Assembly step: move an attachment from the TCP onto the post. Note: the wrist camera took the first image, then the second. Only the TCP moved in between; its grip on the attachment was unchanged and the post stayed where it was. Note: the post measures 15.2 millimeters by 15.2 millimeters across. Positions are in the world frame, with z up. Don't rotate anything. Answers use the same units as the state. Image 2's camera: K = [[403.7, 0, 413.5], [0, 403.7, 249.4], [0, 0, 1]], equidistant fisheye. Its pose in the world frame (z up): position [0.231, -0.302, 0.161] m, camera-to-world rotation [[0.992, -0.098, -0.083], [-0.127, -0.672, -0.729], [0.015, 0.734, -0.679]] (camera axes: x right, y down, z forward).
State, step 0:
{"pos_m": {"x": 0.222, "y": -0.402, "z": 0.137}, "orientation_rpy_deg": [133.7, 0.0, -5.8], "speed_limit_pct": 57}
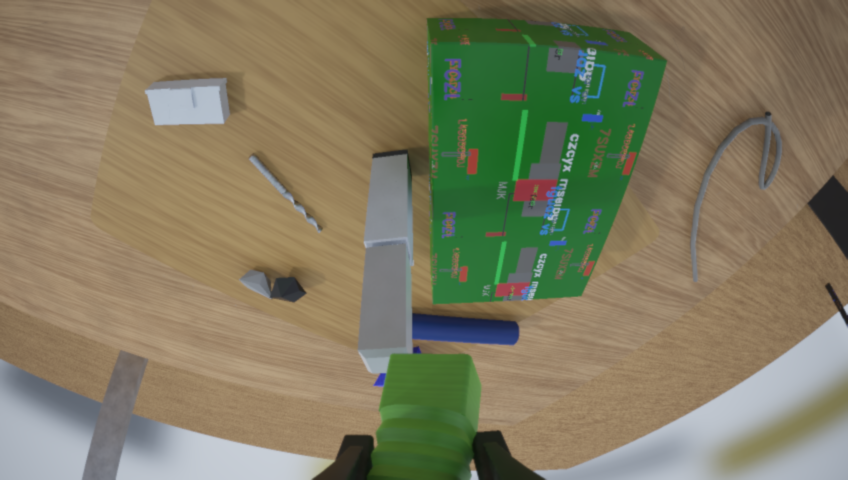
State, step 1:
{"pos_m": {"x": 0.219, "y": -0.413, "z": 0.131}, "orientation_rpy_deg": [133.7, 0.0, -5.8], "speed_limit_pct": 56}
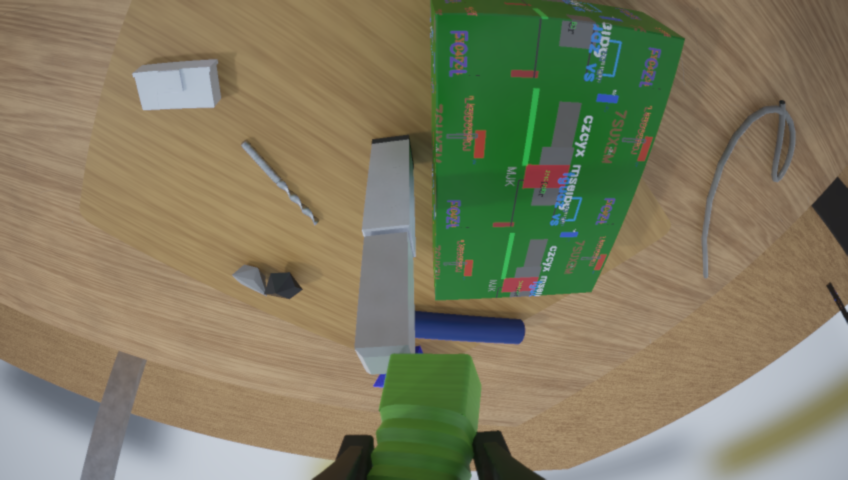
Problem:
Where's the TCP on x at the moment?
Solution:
0.219 m
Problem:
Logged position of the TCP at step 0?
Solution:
{"x": 0.222, "y": -0.402, "z": 0.137}
